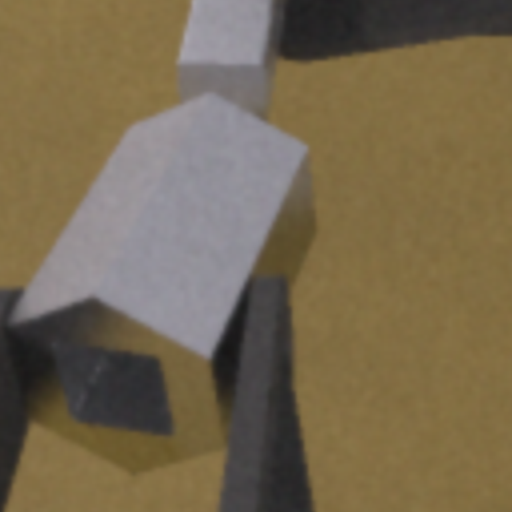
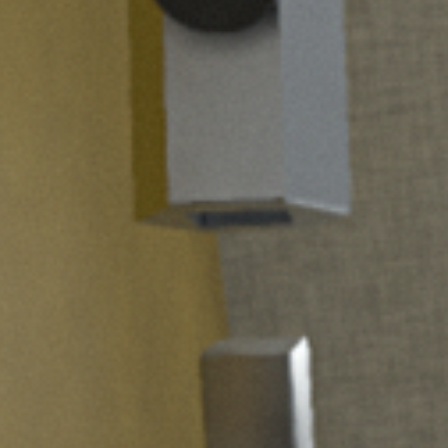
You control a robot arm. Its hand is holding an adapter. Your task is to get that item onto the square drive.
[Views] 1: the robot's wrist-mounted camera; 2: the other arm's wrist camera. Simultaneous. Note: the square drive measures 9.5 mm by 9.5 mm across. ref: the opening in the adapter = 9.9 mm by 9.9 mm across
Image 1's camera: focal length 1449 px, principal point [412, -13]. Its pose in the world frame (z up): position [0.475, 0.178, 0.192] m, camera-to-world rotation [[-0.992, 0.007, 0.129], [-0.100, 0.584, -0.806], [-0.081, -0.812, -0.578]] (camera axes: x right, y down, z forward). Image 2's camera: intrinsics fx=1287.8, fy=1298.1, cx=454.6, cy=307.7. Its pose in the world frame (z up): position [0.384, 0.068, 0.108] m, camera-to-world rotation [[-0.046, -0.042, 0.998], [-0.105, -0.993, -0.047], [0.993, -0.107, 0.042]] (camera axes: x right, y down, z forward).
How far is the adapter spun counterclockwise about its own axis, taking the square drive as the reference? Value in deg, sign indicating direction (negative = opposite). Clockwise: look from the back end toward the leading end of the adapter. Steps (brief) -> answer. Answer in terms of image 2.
Across its leading end, its midline runs from [140, 222] to [344, 214]
Matched to the square drive, that would run from [142, 224] to [343, 213]
So it's rolled about 4° counterclockwise
=> 4

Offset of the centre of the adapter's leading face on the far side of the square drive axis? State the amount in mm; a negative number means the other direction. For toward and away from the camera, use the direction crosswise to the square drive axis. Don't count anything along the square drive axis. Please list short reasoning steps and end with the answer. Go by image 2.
Image 2: leading end at [242, 218], square drive at [253, 346]
Image 1: leading end at [225, 177], square drive at [222, 99]
Let g be the gap along the axis, d the offset away from image 2's camera, and s the offset to the right in image 2
s ≈ -0.3 mm
In image 2 it looks 12.7 mm out along the axis: 0.99 g + 0.17 d = 12.7
In image 1 it looks 1.7 mm across the axis (right is positive): -0.92 d - 0.4 s = 1.7
Solving: g = 13.1 mm, d = -1.7 mm
=> -1.7

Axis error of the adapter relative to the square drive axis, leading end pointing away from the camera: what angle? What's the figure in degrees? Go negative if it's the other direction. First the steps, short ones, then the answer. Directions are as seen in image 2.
If it were straight, the adapter would be seen about 86° from end-on
It's seen about 99° from end-on
Its back end leans 99 - 86 = 13° farther from the camera, so its leading end points closer to the camera
=> -13

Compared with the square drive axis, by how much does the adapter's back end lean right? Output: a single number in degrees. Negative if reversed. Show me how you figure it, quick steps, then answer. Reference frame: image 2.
Leading end at [242, 218]
10 mm back along its center line: [239, 119]
If it were straight, that would be at [236, 116]
The difference has a component of 3.1 px right
At about 10.18 px/mm, that's 3.1 / 10.18 = 0.3 mm
Its back end leans asin(0.3 / 10) = 2° that way, so its leading end points left
=> 2

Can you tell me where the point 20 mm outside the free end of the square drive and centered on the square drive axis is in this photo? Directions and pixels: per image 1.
[199, 222]

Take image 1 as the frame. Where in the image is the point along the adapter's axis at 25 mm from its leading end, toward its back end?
[129, 359]

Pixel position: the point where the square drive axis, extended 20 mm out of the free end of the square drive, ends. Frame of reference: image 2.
[241, 148]

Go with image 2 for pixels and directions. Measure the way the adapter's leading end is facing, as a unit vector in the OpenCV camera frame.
[0.05, 1.00, -0.08]

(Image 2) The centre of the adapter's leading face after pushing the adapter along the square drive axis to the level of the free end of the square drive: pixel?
[250, 349]

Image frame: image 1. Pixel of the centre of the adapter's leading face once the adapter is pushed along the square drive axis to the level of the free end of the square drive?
[238, 99]
